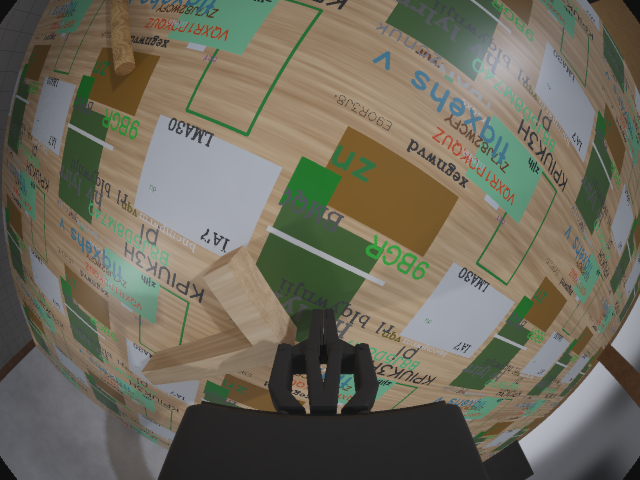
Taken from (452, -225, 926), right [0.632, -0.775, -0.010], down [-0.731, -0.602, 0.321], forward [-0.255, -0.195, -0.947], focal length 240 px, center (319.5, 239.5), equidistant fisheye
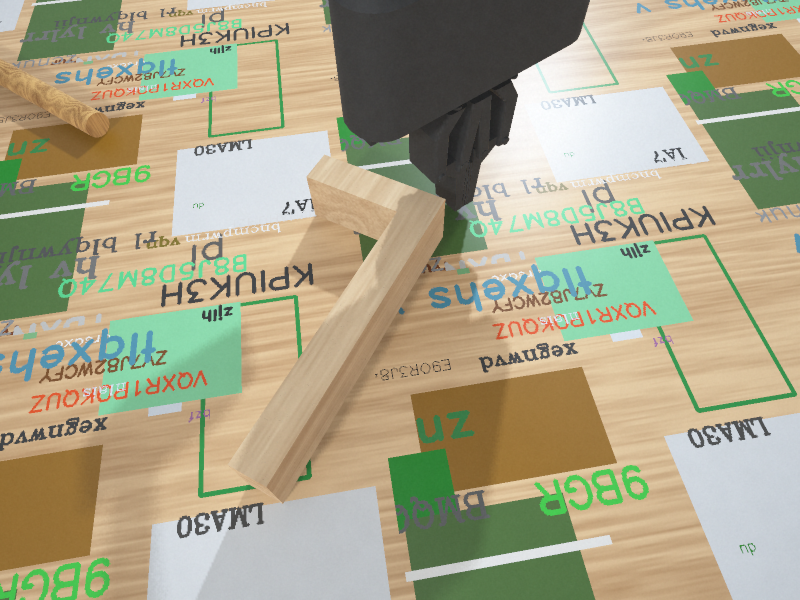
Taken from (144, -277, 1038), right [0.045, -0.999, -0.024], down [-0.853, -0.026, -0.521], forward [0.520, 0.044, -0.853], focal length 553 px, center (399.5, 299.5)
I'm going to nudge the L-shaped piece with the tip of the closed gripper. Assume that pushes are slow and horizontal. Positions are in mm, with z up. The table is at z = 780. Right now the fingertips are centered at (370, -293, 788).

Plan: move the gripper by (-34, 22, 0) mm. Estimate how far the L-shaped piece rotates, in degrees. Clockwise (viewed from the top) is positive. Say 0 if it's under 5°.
0
